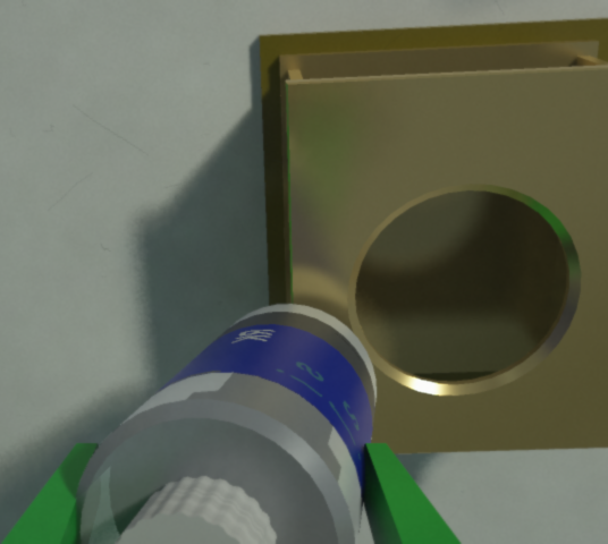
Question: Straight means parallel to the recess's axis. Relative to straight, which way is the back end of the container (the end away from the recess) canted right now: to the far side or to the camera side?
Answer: Camera side
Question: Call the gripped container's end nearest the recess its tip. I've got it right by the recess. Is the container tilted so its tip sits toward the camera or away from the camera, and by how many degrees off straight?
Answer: Tip away from the camera, 18°
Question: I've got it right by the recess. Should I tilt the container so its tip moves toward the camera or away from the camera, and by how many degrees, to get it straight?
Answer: Tip toward the camera, 18°
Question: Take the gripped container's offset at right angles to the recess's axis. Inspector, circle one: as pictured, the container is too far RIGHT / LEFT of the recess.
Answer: Left
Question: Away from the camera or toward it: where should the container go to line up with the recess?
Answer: Toward it
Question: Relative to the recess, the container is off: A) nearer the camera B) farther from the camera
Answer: B
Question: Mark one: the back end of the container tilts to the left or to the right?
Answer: left
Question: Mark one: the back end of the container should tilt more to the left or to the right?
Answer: right
